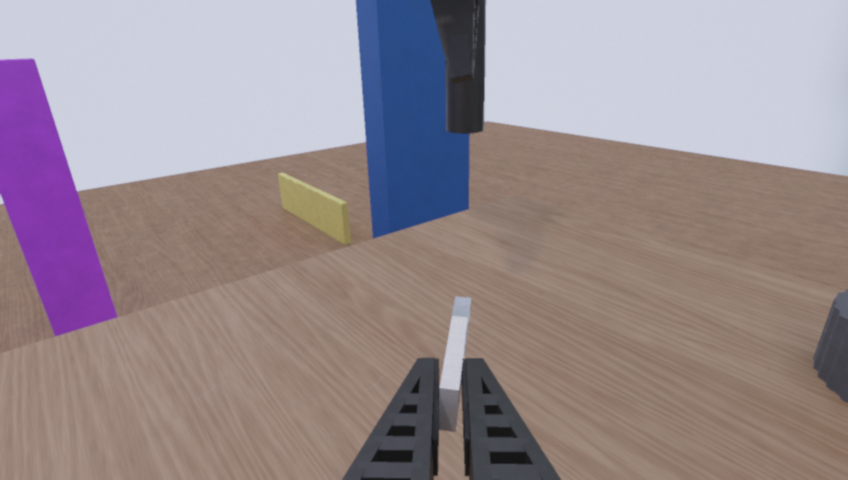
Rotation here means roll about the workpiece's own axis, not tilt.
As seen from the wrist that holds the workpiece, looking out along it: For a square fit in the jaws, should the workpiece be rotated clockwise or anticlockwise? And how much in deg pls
Anticlockwise, 3°
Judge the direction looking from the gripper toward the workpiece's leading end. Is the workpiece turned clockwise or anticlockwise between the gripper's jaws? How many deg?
Clockwise, 3°
